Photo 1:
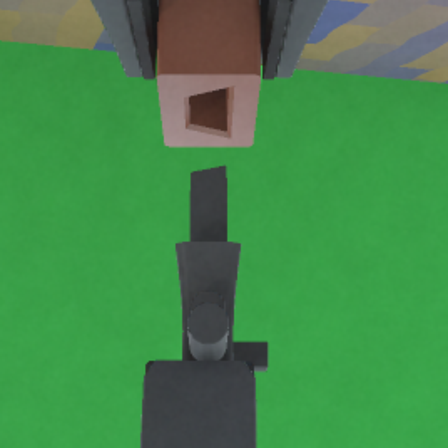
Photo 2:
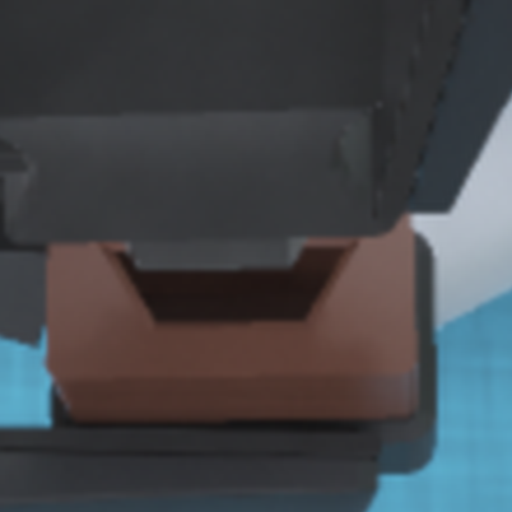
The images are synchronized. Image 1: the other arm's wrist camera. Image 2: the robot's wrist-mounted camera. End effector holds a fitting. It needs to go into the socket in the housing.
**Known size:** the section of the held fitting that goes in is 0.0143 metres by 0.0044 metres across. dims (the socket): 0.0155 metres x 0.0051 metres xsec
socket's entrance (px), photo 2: (229, 282)
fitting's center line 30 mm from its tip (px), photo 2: (165, 50)
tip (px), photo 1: (208, 184)
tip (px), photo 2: (215, 236)
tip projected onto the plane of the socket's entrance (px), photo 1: (208, 113)
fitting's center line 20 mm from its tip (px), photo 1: (207, 346)
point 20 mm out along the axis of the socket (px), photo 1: (208, 265)
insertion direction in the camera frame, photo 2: [0.09, 0.31, 0.95]
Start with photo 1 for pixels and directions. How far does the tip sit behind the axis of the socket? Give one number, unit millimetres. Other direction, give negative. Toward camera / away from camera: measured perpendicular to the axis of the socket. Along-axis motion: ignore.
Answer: -0.2
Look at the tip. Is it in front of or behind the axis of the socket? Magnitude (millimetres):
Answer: in front, 0.2 mm
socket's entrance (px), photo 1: (208, 113)
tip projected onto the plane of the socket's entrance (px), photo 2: (226, 282)
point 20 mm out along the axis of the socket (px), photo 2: (205, 180)
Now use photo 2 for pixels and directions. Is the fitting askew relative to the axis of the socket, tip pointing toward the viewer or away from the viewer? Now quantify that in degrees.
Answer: 0°
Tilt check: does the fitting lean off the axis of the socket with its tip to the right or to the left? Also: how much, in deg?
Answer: 0°
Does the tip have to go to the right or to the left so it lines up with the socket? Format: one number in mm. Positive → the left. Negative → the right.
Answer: -0.2
